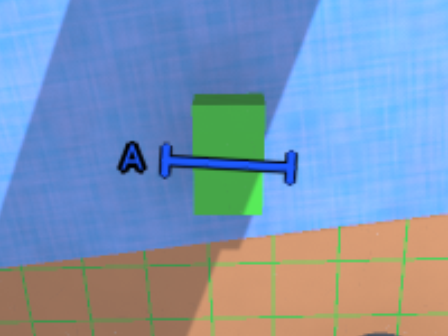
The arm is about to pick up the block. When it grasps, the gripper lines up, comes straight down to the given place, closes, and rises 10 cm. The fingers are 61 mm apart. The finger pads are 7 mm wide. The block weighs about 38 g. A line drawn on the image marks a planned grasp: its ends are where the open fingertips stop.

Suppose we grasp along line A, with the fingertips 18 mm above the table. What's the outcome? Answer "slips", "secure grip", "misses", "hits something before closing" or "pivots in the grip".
secure grip
